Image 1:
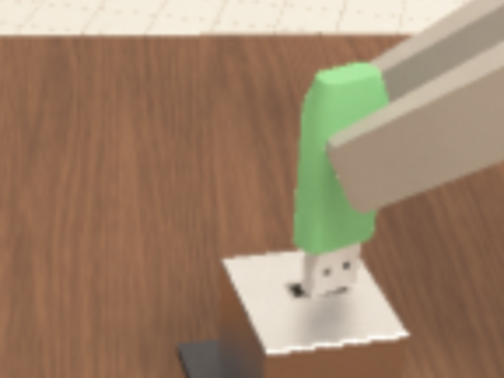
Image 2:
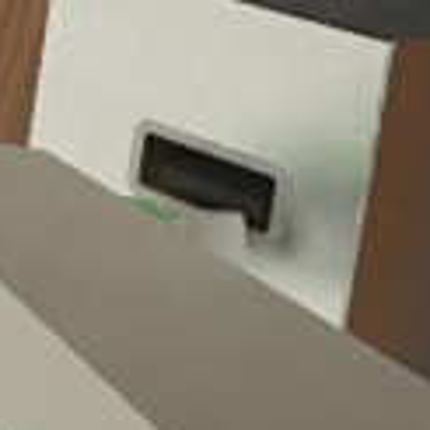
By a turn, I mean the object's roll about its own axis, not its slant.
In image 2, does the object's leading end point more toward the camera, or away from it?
Away
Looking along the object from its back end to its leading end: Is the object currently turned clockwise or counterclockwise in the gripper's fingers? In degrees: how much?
Counterclockwise, 22°
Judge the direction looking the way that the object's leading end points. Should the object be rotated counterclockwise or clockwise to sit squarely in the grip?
Clockwise
